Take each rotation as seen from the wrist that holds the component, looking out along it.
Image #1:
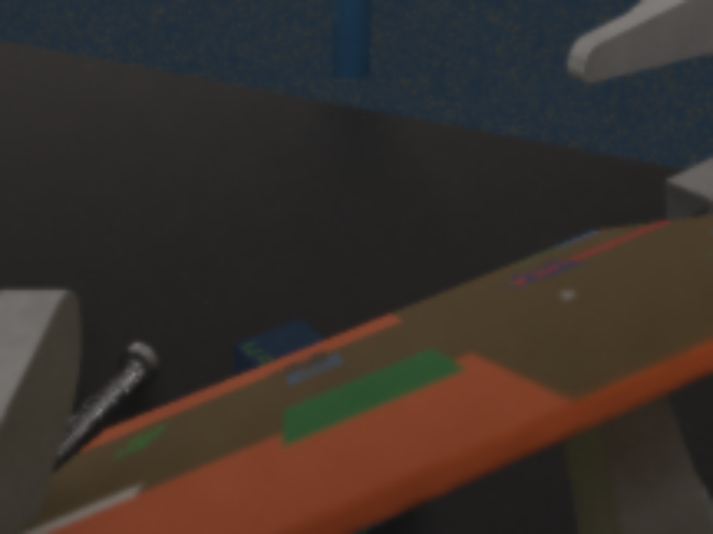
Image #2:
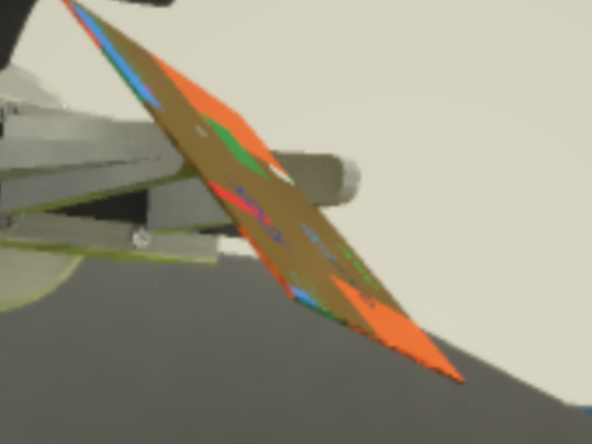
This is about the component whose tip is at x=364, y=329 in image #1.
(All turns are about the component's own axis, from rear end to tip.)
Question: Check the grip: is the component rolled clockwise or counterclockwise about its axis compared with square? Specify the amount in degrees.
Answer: Counterclockwise, 20°
